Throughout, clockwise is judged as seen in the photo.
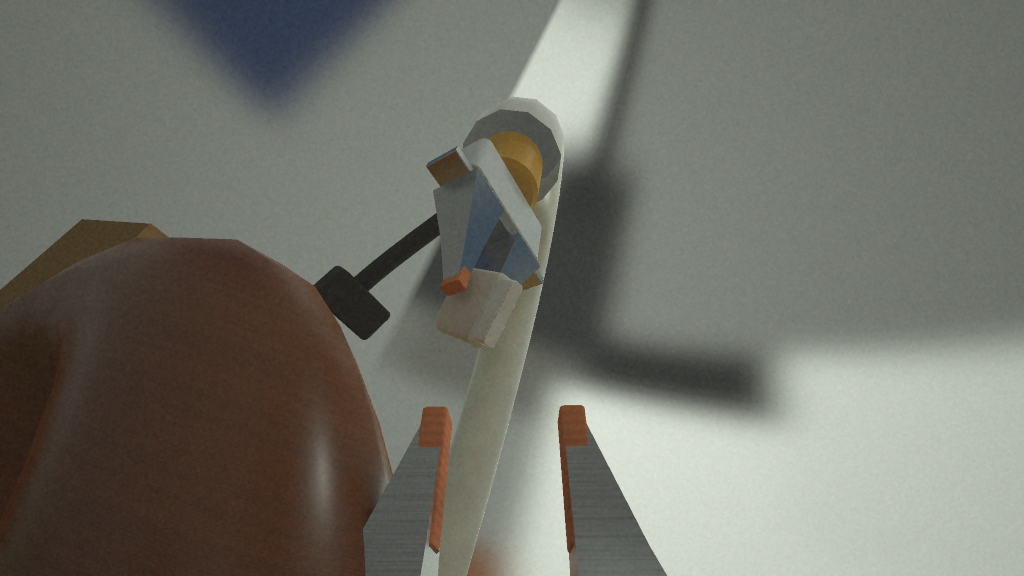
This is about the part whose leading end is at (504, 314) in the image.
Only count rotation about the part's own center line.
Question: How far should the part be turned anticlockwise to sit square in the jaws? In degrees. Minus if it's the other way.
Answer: -16
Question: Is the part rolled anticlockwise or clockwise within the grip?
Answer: Anticlockwise
